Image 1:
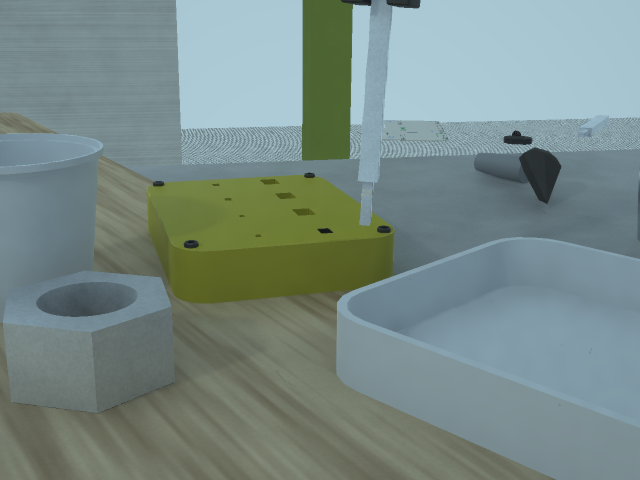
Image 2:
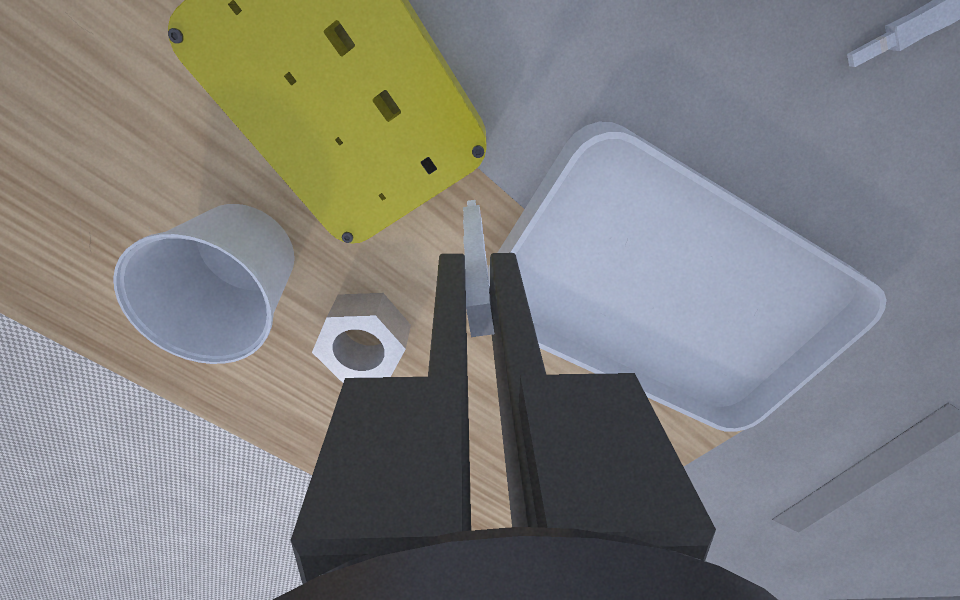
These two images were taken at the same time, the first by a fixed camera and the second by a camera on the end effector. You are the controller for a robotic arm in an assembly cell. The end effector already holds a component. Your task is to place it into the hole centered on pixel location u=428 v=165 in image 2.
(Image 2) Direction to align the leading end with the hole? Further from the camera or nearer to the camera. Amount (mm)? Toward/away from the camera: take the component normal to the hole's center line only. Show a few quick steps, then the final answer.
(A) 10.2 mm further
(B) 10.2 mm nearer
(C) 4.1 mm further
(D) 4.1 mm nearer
Image 2: leading end at (472, 206), hole at (428, 165)
Image 1: leading end at (365, 223), hole at (325, 230)
Let g be the gap along the axis, d the offset away from image 2's camera, and s the offset to the right in image 2
s ≈ 18.8 mm
In image 2 it looks 8.7 mm out along the axis: 0.29 g + 0.94 d - 0.16 s = 8.7
In image 1 it looks 2.3 mm out along the axis: 0.96 g - 0.25 d - 0.12 s = 2.3
Solving: g = 7.4 mm, d = 10.2 mm
Answer: B

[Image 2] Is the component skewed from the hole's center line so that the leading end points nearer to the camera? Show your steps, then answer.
Leading end at (472, 206)
50 mm back along its center line: (475, 258)
If it were straight, that would be at (469, 266)
The difference has a component of 9.4 px nearer to the camera
At about 3.05 px/mm, that's 9.4 / 3.05 = 3.1 mm
Its rear end leans asin(3.1 / 50) = 4° that way, so its leading end points further from the camera
Answer: no

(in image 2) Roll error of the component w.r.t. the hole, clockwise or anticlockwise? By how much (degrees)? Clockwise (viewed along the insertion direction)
25° clockwise

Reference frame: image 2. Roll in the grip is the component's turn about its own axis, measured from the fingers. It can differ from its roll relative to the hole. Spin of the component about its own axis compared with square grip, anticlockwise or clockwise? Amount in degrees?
8° anticlockwise

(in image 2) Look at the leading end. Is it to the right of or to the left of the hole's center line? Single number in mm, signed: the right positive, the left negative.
18.8

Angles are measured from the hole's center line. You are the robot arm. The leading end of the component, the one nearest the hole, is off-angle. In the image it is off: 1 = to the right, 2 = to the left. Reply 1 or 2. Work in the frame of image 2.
2
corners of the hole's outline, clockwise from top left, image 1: (317, 229), (328, 228), (333, 232), (322, 233)
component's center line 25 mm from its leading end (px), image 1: (371, 143)
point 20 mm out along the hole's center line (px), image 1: (325, 171)
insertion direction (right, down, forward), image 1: [-0.01, 0.96, 0.29]
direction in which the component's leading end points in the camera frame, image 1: [-0.06, 0.97, 0.24]
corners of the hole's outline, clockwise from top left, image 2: (420, 162), (428, 156), (437, 169), (428, 174)
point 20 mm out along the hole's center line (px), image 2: (423, 182)
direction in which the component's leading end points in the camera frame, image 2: [-0.03, -0.47, 0.88]
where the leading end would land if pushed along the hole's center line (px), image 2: (472, 199)
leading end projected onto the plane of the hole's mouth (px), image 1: (364, 246)

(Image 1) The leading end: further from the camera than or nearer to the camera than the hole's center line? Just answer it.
nearer

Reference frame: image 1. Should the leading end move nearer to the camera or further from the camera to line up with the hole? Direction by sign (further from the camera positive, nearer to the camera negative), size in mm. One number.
17.0
